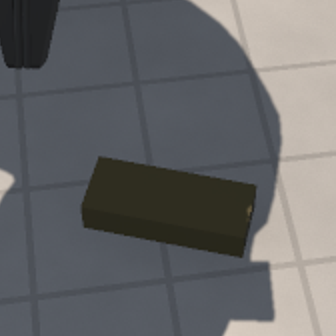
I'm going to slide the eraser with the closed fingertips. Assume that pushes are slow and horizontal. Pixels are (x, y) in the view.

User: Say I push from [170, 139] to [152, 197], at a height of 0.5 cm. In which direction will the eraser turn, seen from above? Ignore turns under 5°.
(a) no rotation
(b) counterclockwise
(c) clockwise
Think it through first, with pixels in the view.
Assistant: In the view, it goes mostly down.
The center of mass is at [169, 206].
The push's line passes left of the center of mass.
Pushing down, left of the center of mass, turns it counterclockwise.
Answer: b
